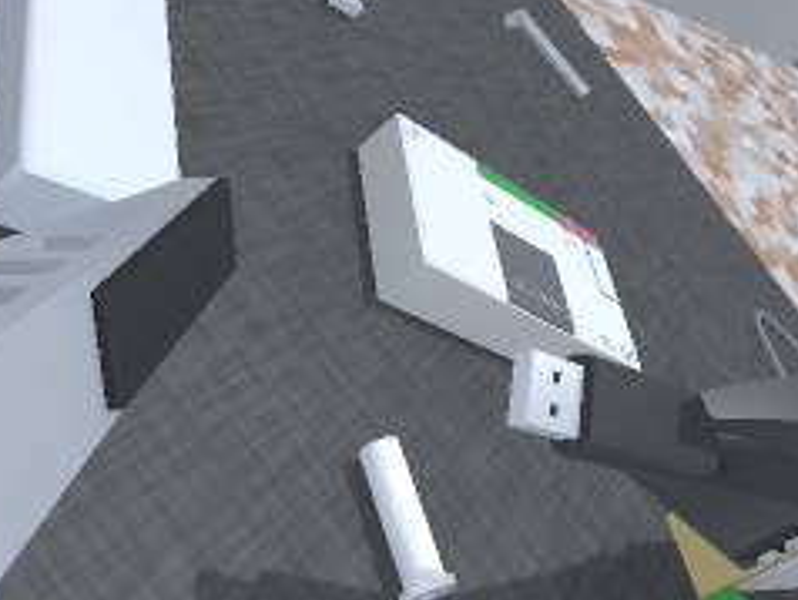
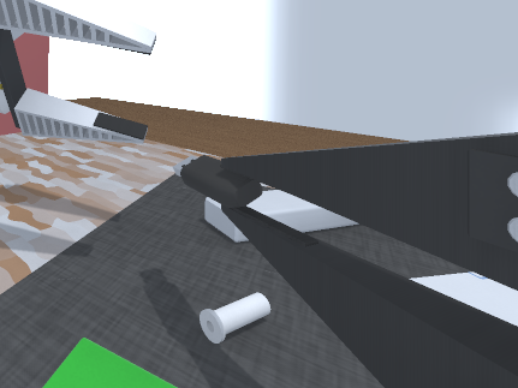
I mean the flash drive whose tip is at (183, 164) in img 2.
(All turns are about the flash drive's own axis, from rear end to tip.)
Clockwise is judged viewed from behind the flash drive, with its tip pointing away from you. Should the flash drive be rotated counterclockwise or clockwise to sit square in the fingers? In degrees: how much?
26° clockwise
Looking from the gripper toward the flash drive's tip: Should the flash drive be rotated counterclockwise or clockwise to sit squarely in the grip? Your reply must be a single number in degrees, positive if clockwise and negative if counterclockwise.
26
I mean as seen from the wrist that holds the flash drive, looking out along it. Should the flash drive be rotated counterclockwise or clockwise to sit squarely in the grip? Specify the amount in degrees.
26° clockwise
